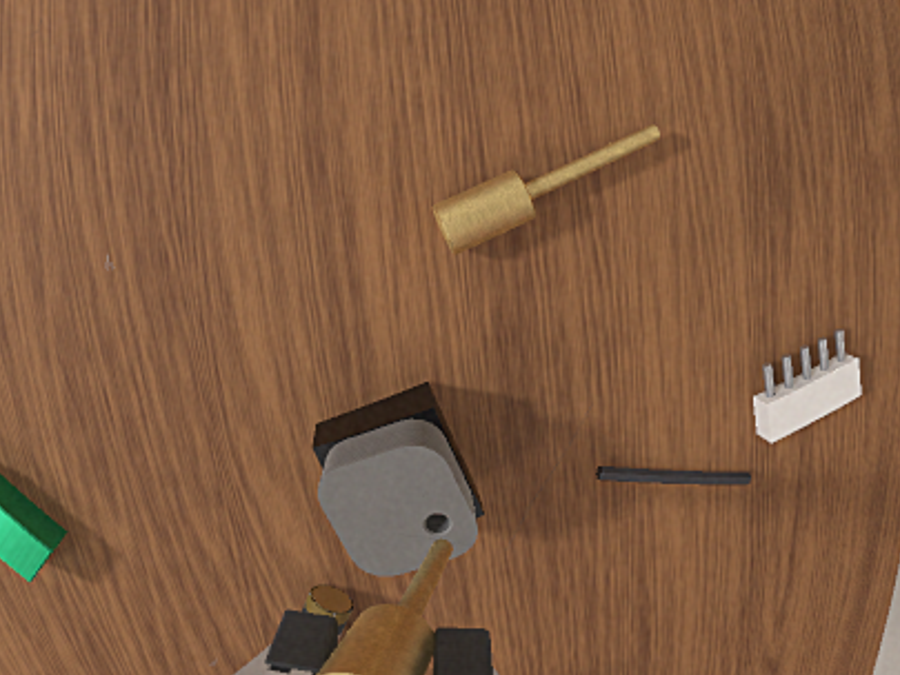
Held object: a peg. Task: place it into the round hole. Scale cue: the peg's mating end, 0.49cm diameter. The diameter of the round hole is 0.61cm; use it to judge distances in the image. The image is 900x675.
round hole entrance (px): (437, 524)
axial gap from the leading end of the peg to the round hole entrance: 1.06 cm

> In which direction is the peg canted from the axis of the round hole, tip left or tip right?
right

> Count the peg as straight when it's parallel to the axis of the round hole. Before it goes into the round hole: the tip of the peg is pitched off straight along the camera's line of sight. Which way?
Away from the lens
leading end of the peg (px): (442, 548)
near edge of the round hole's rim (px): (436, 514)
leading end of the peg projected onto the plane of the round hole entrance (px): (440, 524)
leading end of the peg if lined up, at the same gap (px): (439, 548)
